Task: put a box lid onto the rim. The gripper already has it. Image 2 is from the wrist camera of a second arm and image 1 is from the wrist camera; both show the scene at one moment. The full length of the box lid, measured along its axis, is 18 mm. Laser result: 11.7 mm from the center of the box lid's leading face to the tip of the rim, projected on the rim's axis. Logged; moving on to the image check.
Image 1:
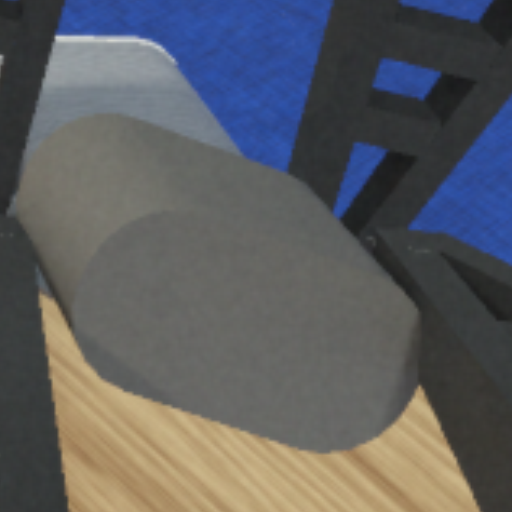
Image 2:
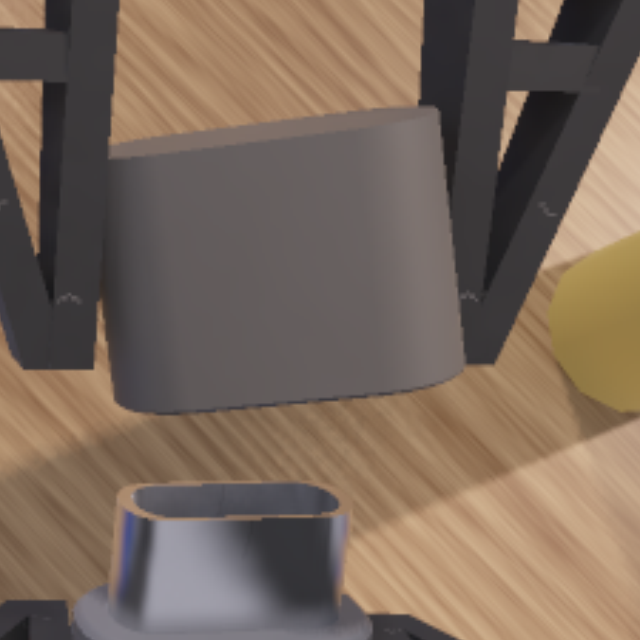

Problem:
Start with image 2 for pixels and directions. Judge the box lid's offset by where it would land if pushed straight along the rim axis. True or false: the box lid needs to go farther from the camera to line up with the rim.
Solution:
True
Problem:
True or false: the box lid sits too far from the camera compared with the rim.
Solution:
False
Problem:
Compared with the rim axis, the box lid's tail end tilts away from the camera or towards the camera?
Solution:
away
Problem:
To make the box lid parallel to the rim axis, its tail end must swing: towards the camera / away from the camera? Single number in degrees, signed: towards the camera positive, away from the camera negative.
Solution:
5.1
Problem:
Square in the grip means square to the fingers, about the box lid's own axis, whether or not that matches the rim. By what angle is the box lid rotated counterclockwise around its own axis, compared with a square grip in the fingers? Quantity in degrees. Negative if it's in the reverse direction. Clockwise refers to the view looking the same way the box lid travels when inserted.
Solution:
-21.6
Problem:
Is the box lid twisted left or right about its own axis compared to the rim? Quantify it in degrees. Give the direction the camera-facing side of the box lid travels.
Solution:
left, 20.8°
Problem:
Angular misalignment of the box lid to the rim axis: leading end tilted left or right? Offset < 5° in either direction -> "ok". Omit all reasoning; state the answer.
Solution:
right
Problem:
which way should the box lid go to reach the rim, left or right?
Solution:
left
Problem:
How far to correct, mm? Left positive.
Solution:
2.6 mm
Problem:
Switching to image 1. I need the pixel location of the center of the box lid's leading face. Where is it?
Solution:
(174, 221)
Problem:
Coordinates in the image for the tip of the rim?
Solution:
(157, 265)
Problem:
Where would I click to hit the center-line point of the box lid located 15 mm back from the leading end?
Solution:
(239, 314)
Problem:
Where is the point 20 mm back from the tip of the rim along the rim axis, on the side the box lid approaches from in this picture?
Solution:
(188, 341)
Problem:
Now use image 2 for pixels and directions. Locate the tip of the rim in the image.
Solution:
(235, 499)
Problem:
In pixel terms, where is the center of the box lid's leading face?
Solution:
(285, 383)
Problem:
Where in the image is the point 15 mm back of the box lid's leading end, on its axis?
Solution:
(260, 171)
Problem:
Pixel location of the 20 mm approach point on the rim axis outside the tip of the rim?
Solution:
(263, 244)
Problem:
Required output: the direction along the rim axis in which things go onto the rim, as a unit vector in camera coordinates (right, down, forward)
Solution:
[-0.05, 0.96, 0.28]
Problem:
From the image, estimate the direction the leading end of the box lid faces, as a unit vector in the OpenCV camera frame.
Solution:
[0.15, 0.98, 0.14]
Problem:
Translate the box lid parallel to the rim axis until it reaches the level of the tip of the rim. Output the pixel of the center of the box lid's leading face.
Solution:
(268, 536)
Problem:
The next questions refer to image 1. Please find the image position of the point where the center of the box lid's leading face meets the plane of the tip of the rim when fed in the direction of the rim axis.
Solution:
(157, 186)
